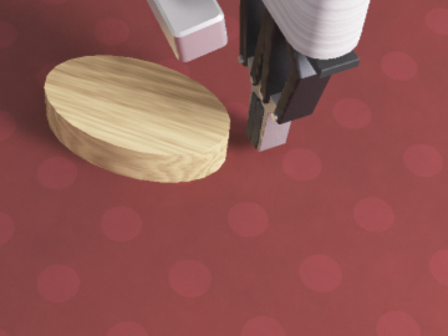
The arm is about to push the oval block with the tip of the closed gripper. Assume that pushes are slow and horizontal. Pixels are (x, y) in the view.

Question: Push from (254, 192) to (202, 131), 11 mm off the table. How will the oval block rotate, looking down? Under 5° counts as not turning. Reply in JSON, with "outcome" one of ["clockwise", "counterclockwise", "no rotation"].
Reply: {"outcome": "counterclockwise"}
